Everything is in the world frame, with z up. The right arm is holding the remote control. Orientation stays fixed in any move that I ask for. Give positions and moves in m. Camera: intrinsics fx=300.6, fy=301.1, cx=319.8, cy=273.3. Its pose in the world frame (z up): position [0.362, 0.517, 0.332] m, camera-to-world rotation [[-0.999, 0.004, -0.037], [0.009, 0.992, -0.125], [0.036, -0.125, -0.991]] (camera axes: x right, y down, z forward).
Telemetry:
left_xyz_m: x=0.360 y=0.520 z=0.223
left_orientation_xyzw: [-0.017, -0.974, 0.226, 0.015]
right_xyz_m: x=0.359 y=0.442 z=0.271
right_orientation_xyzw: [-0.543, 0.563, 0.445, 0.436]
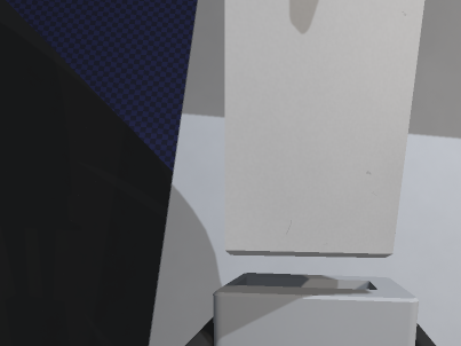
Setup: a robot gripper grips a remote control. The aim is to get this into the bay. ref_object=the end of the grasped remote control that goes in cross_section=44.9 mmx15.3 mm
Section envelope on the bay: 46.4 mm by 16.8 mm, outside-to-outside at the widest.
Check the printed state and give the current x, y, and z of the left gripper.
x=0.360 y=0.520 z=0.223
